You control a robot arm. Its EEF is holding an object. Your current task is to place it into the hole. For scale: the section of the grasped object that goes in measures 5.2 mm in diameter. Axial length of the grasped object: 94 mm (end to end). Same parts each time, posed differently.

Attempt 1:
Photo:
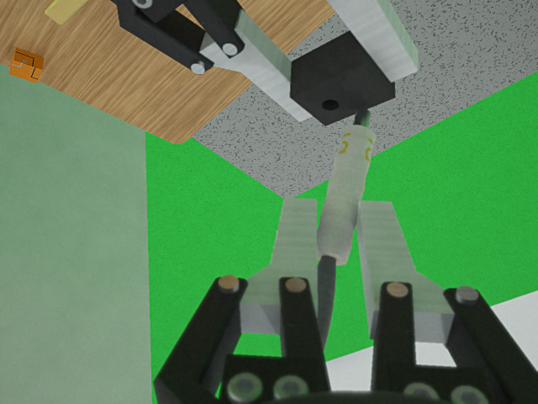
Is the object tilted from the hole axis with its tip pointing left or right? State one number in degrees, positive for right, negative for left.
+12
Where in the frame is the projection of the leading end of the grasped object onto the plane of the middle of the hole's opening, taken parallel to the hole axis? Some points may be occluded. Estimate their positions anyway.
(363,106)
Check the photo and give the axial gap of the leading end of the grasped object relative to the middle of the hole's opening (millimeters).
2.7

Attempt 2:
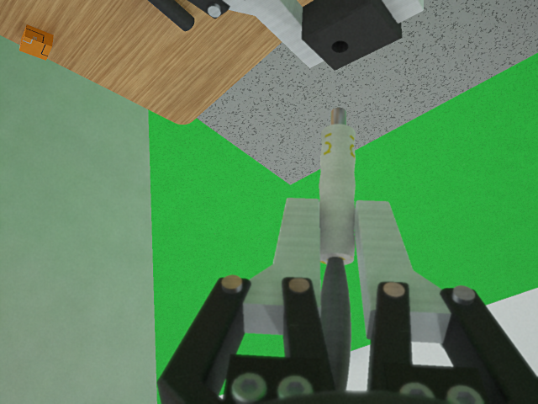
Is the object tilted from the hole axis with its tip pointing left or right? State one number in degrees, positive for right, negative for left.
+1
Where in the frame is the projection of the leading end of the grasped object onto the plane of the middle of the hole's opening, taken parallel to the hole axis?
(338,52)
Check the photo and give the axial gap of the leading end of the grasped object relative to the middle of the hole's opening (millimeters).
25.9

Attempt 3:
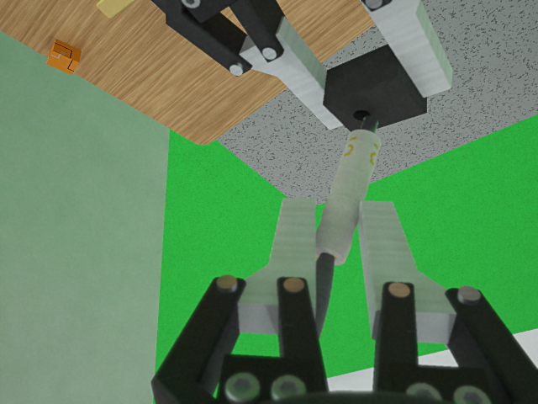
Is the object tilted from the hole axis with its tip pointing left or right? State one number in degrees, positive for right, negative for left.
+10
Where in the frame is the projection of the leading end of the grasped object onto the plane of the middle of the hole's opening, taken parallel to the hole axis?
(371,113)
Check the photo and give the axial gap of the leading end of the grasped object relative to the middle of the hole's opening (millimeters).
3.1

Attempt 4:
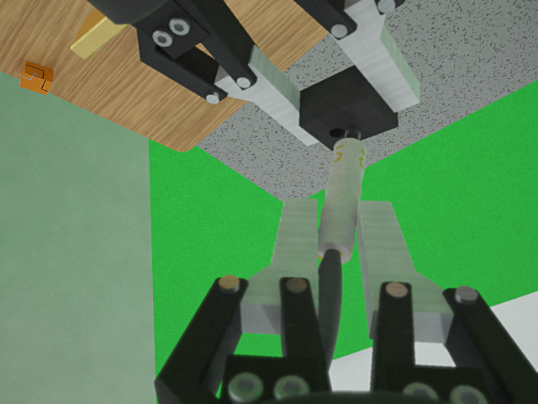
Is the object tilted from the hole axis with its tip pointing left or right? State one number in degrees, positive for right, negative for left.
+7
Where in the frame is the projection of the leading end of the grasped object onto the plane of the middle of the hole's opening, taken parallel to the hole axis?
(352,129)
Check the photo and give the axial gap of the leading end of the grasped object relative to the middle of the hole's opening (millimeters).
1.7

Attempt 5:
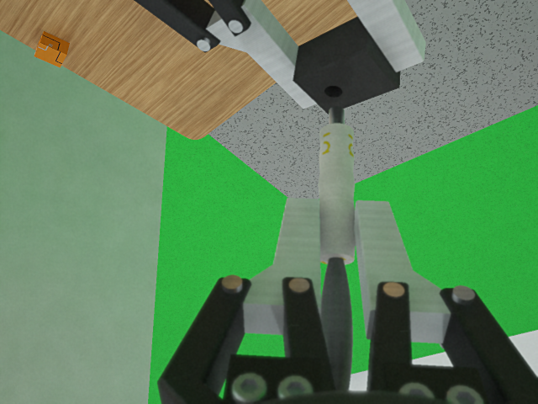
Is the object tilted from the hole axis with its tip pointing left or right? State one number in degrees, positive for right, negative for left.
-5
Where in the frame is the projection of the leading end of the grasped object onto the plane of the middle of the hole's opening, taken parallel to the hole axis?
(337,99)
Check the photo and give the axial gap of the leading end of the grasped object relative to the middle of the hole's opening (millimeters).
4.7

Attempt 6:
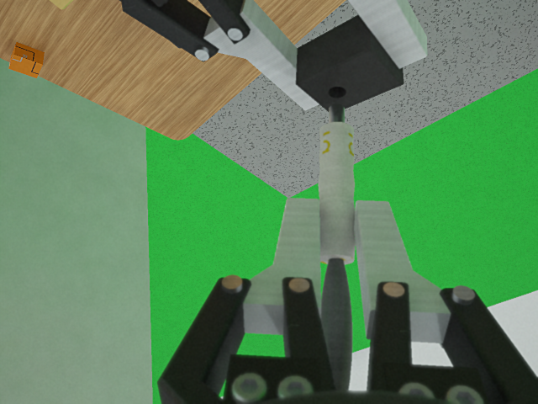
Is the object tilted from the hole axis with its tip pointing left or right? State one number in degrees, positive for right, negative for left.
0
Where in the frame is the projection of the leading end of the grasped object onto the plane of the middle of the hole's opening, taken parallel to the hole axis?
(336,98)
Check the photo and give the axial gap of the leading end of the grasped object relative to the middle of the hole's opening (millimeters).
3.8

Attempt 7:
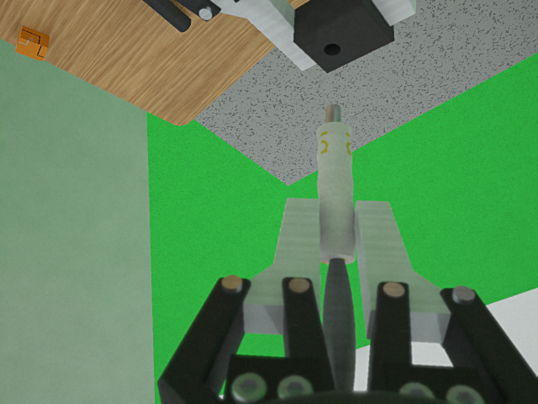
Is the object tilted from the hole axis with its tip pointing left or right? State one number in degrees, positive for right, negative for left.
-2
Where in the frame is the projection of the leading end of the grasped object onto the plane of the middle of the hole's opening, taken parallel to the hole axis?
(333,52)
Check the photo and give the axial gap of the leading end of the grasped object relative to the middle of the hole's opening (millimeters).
24.0
